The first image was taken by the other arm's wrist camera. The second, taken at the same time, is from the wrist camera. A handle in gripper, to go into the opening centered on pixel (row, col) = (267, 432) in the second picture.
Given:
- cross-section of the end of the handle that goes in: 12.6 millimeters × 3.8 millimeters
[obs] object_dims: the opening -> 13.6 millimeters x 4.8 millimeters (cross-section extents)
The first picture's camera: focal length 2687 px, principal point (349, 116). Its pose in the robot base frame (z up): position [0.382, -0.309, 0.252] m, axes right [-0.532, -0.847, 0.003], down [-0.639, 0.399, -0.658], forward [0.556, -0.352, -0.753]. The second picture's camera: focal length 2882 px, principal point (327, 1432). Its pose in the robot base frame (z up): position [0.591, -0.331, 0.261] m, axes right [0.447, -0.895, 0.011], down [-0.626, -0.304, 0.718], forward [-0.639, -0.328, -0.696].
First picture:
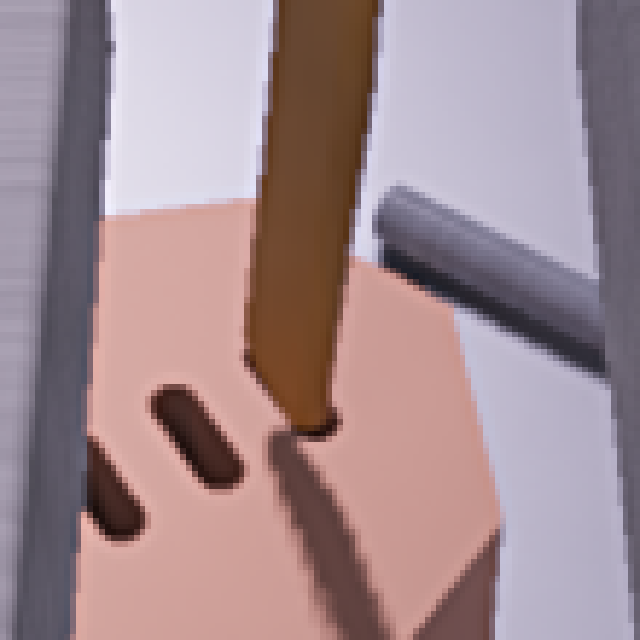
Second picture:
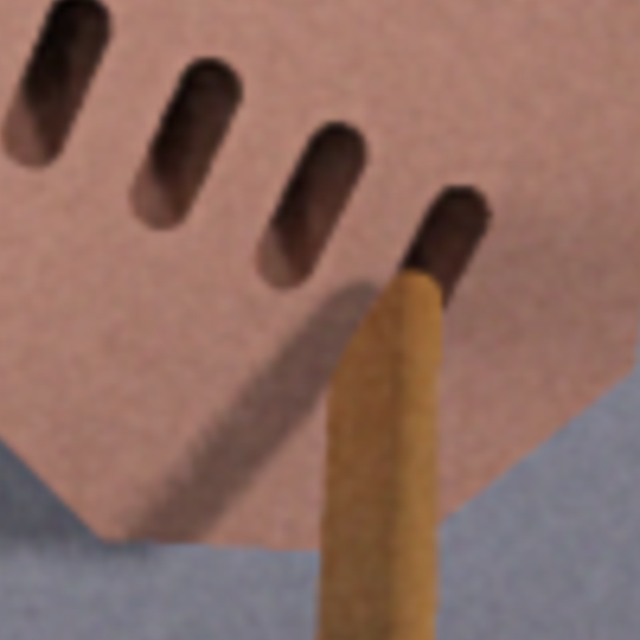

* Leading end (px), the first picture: (282, 392)
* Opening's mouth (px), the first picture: (291, 388)
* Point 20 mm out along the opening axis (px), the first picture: (288, 257)
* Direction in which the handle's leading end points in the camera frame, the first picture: [-0.08, 0.58, 0.81]
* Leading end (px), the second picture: (384, 313)
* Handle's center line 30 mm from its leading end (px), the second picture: (376, 555)
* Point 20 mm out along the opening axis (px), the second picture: (442, 389)
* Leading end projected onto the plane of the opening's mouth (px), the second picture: (383, 285)
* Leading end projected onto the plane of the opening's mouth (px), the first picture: (283, 422)
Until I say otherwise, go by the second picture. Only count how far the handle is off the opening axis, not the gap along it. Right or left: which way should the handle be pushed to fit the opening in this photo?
It should be pushed to the right.
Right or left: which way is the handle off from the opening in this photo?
It's off to the left.
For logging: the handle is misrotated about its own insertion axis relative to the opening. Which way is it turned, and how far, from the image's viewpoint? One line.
clockwise 4 degrees
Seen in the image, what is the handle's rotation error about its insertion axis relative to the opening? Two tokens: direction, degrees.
clockwise 4
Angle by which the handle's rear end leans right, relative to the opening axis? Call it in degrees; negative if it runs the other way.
-3
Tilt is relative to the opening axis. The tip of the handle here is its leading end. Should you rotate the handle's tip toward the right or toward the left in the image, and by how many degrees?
Toward the left, 3°
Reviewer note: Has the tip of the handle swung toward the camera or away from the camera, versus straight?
The tip has swung 6° toward the camera.
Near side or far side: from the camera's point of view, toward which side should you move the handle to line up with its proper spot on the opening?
Near side
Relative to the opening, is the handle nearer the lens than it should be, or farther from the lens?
Farther
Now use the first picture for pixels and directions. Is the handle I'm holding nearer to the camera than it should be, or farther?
It's nearer than it should be.
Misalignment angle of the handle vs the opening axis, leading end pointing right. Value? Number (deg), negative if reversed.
-4
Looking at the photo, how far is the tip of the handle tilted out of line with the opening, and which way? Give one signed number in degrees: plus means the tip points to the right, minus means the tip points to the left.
-4°
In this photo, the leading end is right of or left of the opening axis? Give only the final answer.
Left
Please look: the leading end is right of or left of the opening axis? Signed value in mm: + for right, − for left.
-1
